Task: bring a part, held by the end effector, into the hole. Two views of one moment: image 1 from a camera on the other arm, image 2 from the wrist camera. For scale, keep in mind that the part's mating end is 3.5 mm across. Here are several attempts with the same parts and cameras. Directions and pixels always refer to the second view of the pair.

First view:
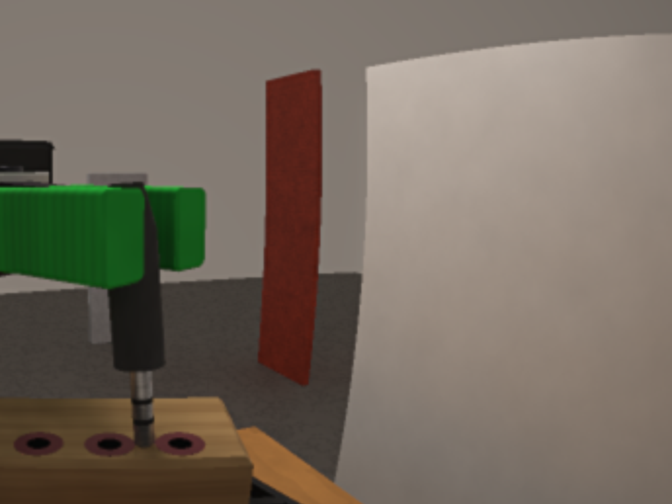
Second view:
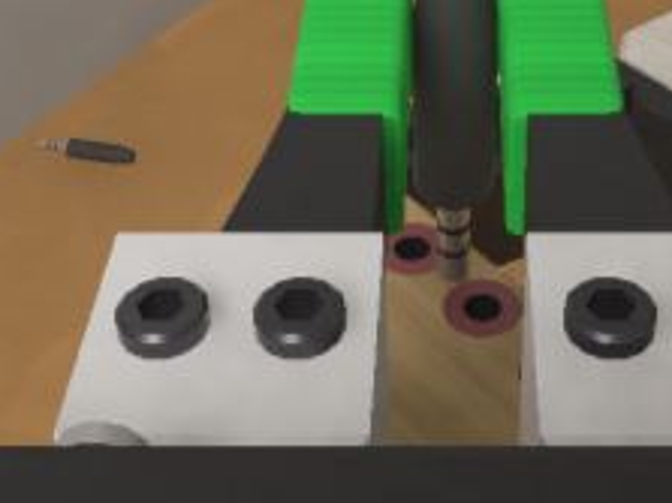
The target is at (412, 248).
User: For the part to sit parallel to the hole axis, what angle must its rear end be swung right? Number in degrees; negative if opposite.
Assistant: 0
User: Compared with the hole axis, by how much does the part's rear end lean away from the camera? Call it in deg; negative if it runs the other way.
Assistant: -6
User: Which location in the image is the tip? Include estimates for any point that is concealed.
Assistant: (452, 272)
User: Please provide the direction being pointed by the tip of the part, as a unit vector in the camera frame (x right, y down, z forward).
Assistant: [-0.01, 0.80, 0.61]

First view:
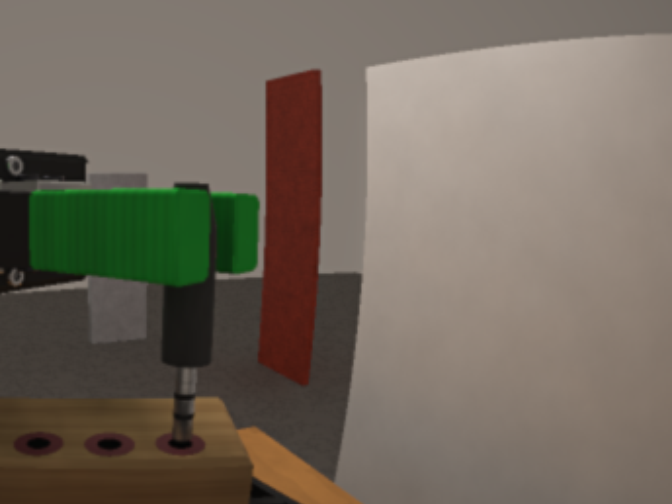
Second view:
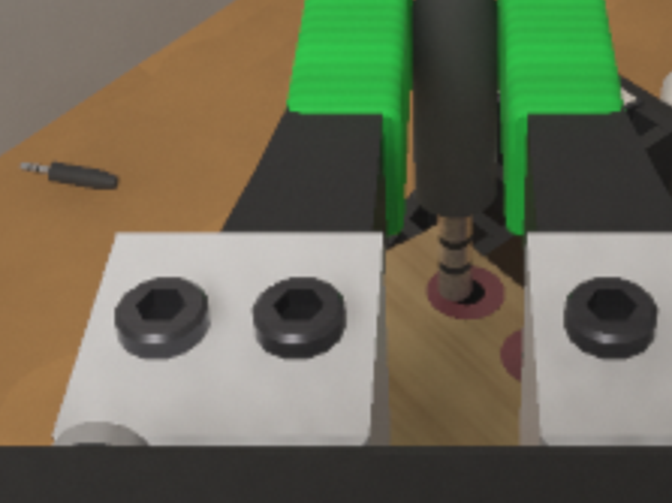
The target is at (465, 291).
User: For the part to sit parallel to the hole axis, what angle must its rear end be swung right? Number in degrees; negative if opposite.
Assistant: 2
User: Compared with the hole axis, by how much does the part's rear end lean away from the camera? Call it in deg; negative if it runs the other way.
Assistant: -2
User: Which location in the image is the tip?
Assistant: (455, 292)
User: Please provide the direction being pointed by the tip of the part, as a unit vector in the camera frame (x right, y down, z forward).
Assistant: [0.00, 0.85, 0.52]

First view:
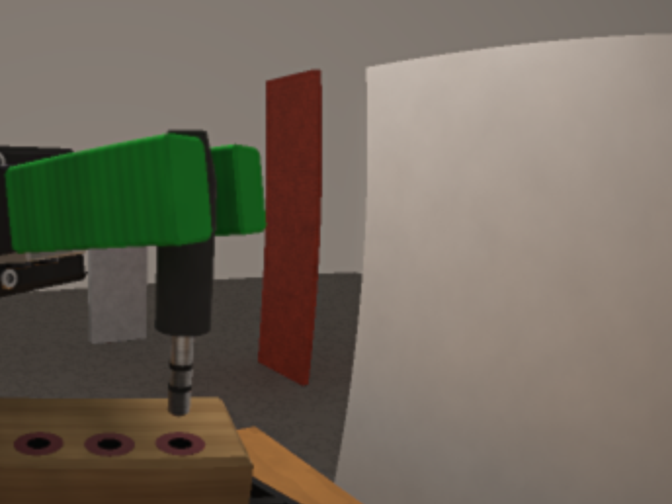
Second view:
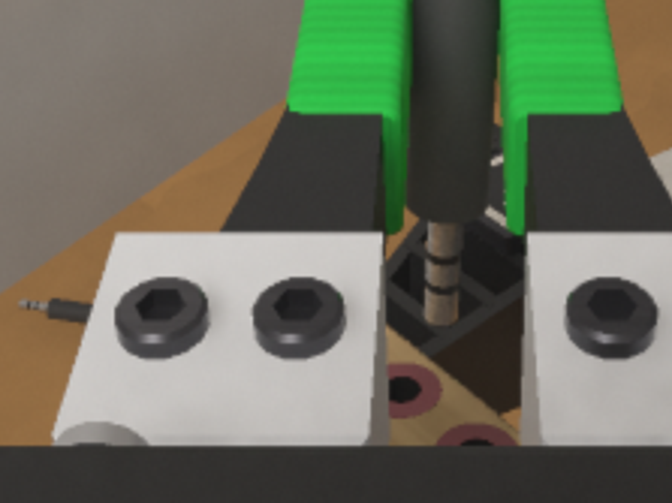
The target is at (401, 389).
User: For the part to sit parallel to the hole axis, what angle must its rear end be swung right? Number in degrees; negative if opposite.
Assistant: -2
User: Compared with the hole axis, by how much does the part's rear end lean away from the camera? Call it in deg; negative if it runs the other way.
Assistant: 2
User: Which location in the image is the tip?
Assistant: (440, 319)
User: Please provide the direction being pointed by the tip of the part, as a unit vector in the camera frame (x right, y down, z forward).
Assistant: [-0.05, 0.92, 0.38]

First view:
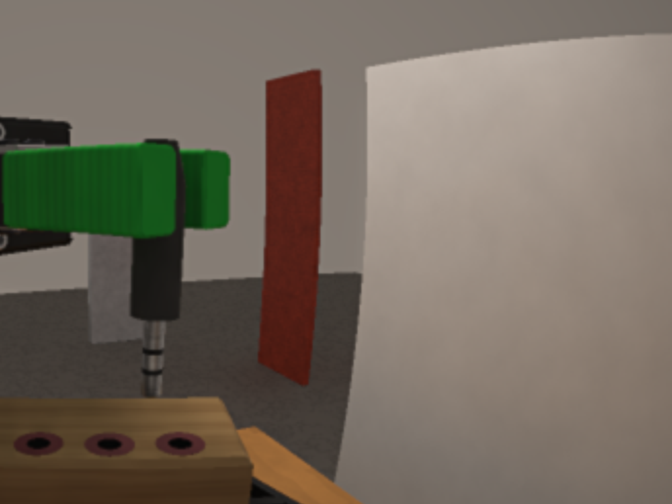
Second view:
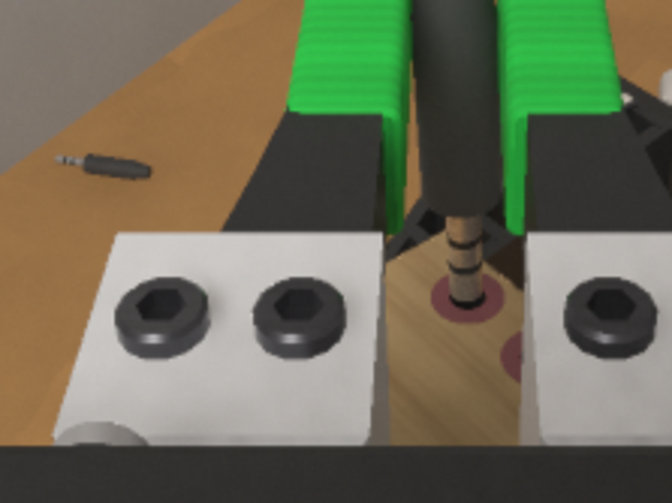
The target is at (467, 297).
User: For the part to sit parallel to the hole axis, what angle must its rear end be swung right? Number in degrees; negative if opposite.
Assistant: 2
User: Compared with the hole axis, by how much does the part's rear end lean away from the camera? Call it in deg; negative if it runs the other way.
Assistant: 0
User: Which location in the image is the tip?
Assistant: (466, 293)
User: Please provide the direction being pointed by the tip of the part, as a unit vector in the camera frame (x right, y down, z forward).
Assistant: [0.04, 0.85, 0.52]

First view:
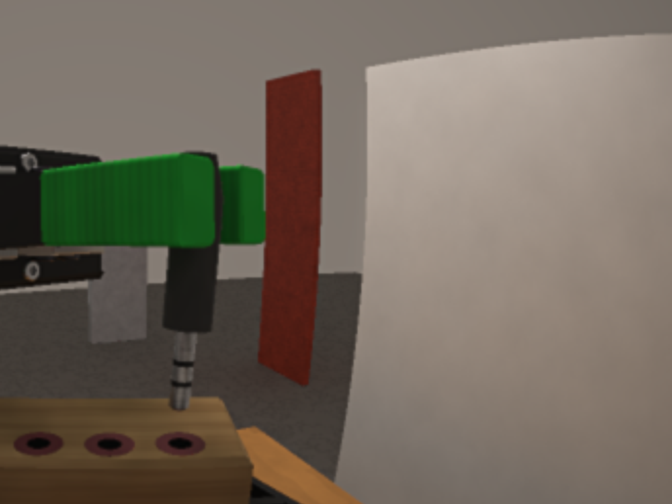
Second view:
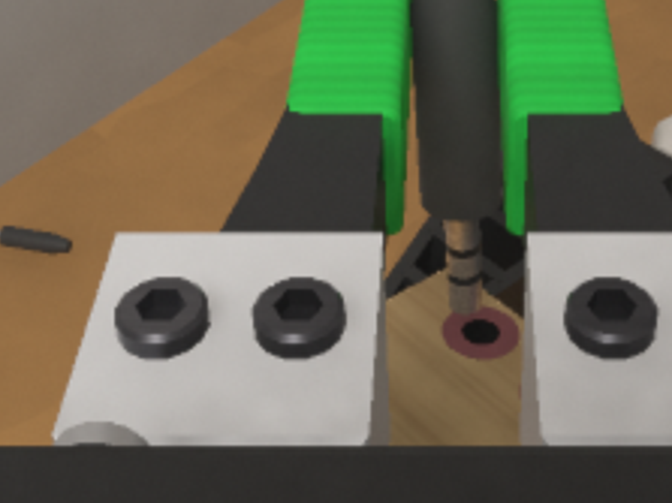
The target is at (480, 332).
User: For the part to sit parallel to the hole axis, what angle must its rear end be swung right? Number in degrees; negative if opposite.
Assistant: 6
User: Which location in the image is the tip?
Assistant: (465, 307)
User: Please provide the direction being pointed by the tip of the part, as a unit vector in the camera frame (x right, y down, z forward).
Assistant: [0.03, 0.89, 0.45]

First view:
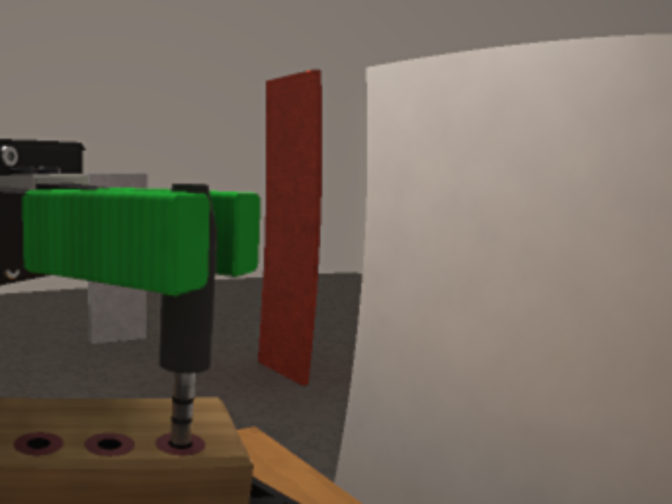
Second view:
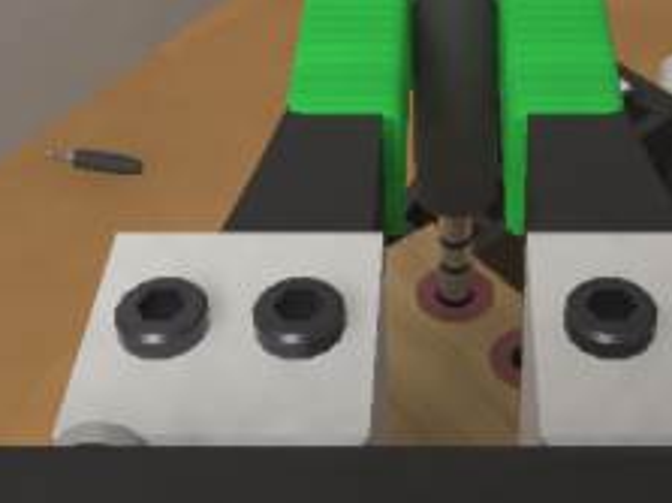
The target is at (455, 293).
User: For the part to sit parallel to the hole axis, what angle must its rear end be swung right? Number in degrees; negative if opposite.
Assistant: 0
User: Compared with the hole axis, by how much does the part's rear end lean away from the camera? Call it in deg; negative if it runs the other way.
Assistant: 0
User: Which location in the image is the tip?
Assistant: (455, 292)
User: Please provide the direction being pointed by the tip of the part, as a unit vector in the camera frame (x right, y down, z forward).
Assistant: [0.00, 0.85, 0.52]
